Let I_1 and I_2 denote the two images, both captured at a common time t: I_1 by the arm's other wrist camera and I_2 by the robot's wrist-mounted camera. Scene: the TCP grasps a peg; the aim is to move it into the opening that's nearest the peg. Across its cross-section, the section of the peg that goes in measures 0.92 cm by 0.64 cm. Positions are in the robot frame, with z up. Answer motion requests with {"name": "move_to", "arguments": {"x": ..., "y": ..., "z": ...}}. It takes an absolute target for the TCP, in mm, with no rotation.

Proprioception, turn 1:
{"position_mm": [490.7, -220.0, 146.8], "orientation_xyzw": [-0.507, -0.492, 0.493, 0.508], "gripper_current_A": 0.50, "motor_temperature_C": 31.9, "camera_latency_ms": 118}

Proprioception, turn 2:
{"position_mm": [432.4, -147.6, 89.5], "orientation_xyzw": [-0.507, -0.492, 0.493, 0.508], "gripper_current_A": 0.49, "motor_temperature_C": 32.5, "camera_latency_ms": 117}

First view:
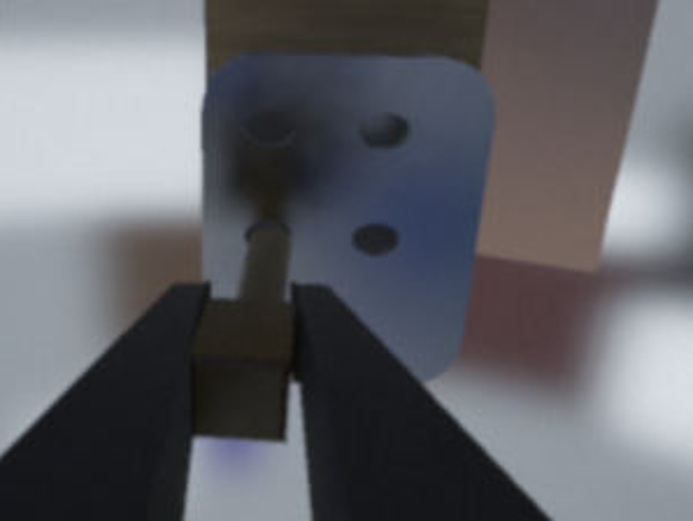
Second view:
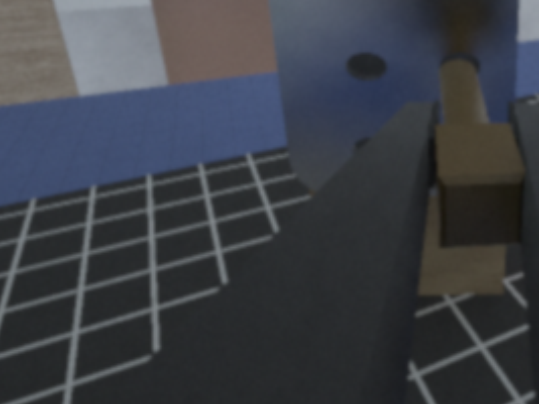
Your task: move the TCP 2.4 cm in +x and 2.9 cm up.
{"name": "move_to", "arguments": {"x": 456.4, "y": -147.6, "z": 118.5}}

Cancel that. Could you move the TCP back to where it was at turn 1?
{"name": "move_to", "arguments": {"x": 490.7, "y": -220.0, "z": 146.8}}
